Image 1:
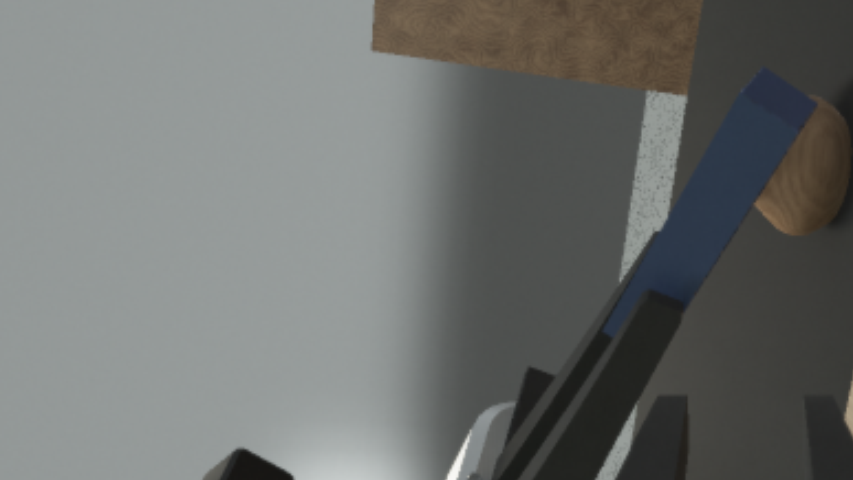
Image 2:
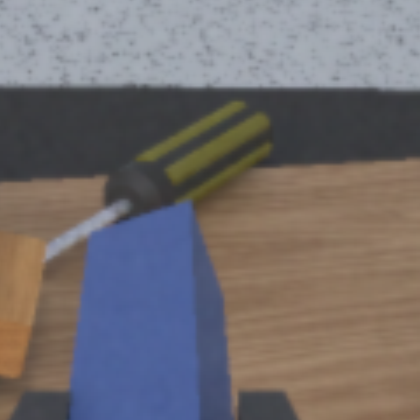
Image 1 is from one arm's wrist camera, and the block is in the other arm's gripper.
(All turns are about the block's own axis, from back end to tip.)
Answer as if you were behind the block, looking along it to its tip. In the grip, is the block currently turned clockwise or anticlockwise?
anticlockwise

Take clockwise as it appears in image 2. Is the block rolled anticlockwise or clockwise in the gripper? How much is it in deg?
anticlockwise, 18.7 degrees
